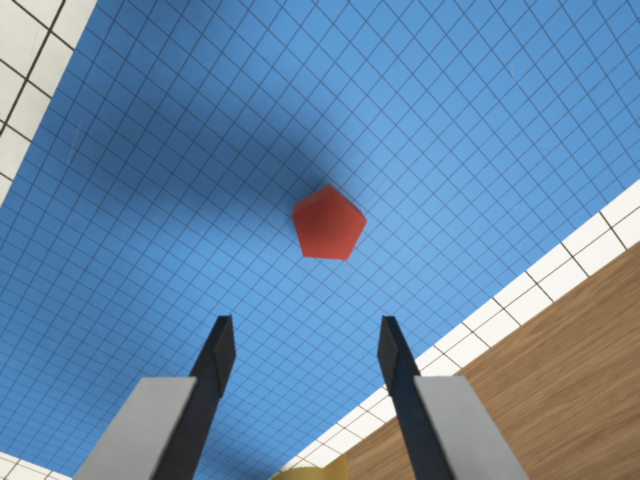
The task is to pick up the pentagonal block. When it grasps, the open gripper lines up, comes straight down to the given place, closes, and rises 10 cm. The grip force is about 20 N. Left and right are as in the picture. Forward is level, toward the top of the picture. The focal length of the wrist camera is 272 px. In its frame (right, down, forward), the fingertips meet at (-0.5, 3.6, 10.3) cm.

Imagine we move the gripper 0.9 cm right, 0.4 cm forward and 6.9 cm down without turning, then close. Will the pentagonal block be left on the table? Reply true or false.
false

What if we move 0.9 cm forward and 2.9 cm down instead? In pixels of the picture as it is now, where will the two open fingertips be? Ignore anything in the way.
(248, 277) and (366, 278)

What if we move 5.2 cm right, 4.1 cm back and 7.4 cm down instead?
(345, 306) and (423, 307)

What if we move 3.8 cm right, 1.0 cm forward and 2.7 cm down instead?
(330, 274) and (447, 276)
